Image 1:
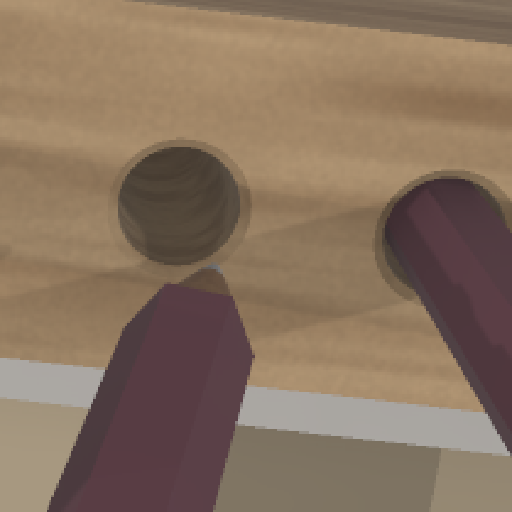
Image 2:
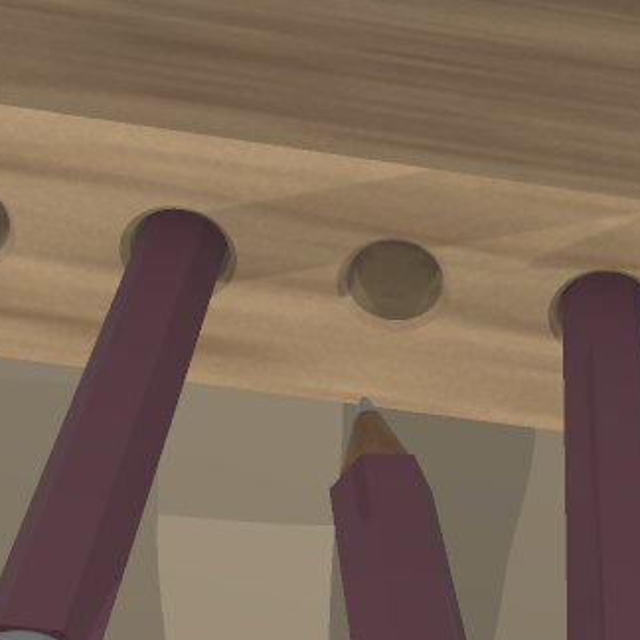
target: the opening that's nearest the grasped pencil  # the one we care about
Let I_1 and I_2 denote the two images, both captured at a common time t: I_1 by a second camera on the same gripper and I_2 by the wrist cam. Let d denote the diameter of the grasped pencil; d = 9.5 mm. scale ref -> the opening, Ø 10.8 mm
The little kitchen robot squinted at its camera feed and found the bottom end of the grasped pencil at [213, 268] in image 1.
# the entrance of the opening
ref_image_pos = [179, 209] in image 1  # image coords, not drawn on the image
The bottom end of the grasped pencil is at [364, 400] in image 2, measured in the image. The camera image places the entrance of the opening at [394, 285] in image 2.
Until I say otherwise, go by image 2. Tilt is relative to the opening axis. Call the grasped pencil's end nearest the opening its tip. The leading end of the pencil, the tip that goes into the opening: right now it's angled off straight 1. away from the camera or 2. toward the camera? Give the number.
1
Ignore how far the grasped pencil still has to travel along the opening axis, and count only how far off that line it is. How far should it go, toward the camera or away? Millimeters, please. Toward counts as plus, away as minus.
+0.8 mm
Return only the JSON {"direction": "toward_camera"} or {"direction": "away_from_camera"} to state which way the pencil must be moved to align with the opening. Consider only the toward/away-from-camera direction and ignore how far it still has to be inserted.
{"direction": "toward_camera"}
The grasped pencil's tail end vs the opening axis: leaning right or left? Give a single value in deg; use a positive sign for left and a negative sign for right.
-11
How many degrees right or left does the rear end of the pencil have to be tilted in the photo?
11° left.
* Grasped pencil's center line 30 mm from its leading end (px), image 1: [155, 439]
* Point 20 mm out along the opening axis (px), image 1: [197, 280]
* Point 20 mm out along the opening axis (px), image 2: [377, 403]
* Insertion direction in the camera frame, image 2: [-0.01, -0.53, 0.85]
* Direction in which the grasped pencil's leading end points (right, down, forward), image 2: [-0.22, -0.46, 0.86]
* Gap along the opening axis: 19.0 mm
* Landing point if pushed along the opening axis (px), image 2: [381, 289]
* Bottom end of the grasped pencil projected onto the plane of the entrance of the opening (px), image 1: [195, 202]
